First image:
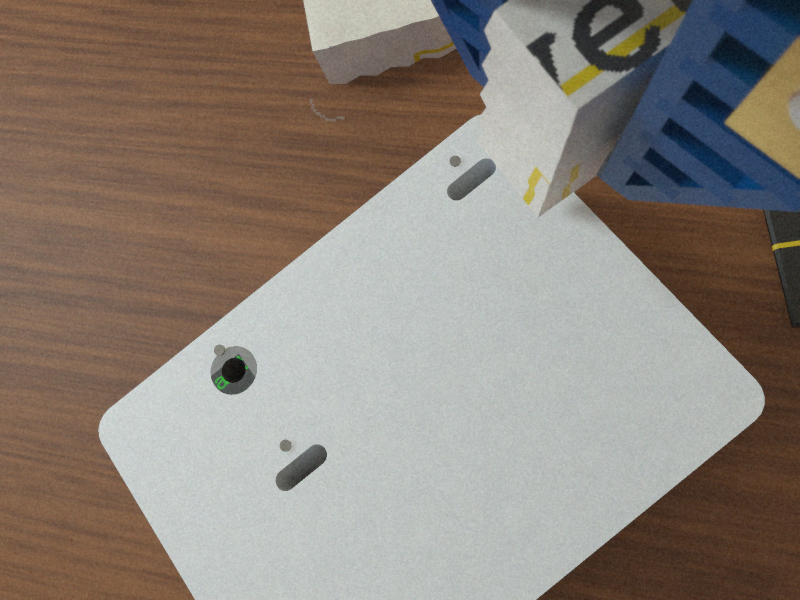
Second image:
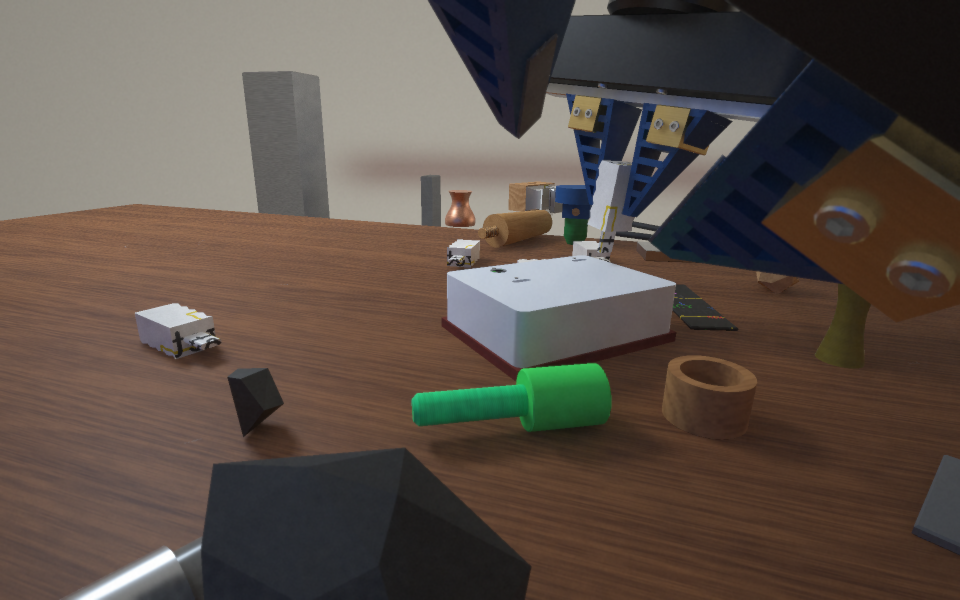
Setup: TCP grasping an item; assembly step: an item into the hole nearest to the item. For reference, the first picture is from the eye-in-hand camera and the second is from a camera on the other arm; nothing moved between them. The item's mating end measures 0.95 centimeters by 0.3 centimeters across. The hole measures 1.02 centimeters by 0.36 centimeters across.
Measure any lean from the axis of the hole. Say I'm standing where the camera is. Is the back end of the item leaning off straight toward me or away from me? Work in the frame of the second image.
Toward
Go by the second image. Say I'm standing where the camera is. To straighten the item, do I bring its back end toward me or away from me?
Away
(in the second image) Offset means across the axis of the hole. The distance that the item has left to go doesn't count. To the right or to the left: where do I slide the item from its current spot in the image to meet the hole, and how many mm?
To the left, 13 mm
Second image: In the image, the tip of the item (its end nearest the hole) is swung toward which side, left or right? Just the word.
left
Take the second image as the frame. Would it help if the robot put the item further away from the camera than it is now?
Yes
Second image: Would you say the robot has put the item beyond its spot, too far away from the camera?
No
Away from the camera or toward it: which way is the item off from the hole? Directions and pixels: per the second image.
toward
